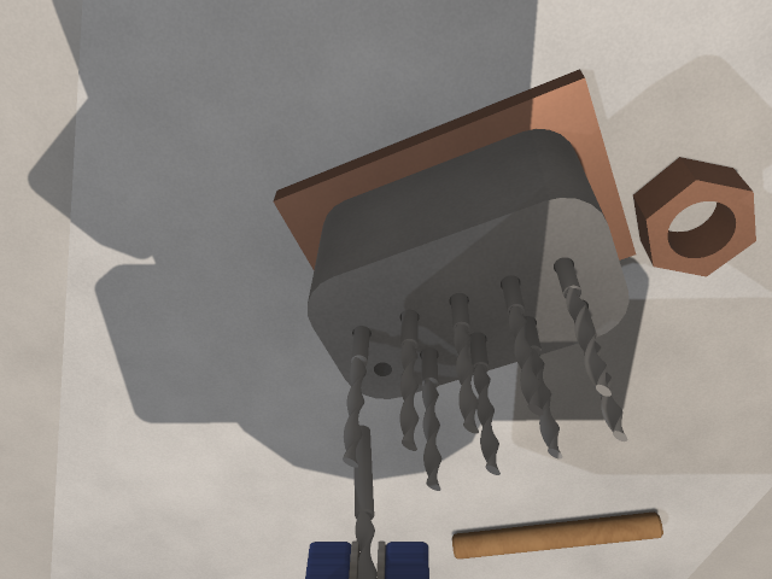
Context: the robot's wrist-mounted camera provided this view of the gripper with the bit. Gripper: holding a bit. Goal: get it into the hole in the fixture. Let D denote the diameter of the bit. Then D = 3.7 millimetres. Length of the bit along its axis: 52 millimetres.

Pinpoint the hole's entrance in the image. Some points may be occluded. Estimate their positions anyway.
[382, 369]

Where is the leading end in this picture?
[361, 430]

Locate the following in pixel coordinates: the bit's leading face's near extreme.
[362, 424]

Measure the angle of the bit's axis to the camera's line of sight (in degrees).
43°

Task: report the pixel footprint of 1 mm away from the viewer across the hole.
3.1

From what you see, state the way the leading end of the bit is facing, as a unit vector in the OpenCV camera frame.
[-0.05, -0.53, 0.84]

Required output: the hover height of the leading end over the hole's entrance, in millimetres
20.9 mm

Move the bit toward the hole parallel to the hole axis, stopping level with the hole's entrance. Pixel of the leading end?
[366, 366]

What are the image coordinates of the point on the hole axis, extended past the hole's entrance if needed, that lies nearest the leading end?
[379, 433]

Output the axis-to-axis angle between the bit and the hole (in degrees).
5°
